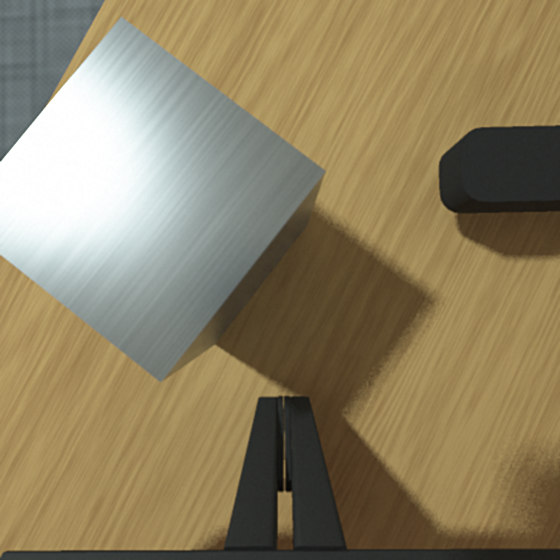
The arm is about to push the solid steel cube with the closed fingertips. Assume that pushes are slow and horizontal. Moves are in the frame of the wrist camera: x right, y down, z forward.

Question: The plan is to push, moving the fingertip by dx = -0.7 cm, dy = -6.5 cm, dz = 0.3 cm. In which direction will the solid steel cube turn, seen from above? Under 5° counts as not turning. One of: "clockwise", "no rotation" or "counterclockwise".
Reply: counterclockwise

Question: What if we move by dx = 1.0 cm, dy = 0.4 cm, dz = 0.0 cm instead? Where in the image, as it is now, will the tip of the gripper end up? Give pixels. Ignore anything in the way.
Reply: (313, 414)
